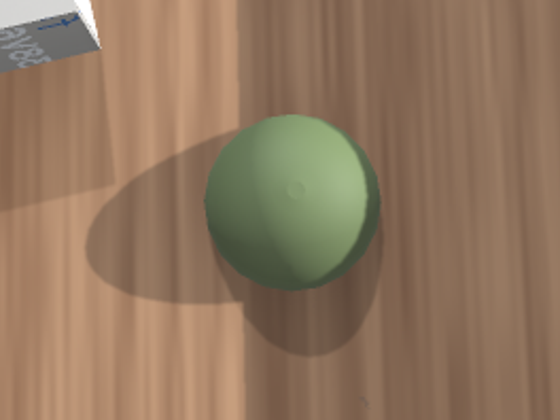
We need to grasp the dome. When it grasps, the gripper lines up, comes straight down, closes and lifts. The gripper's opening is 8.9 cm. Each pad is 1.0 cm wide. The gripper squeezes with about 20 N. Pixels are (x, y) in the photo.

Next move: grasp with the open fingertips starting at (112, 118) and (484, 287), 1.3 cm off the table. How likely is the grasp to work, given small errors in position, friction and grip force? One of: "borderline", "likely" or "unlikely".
borderline
